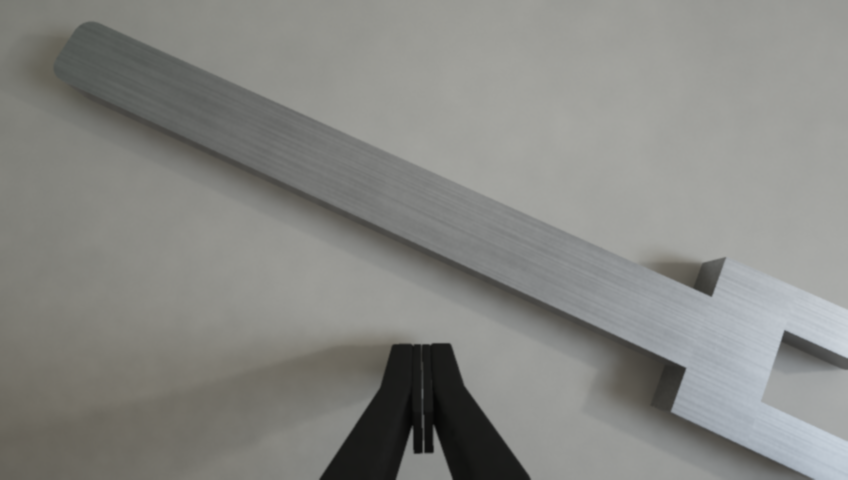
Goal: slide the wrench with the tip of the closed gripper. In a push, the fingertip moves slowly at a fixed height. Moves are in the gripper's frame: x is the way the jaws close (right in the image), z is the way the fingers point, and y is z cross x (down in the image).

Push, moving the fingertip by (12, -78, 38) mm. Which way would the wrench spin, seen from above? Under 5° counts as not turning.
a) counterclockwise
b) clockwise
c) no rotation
b

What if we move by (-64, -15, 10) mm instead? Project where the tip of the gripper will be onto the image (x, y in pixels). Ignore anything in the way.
(221, 309)
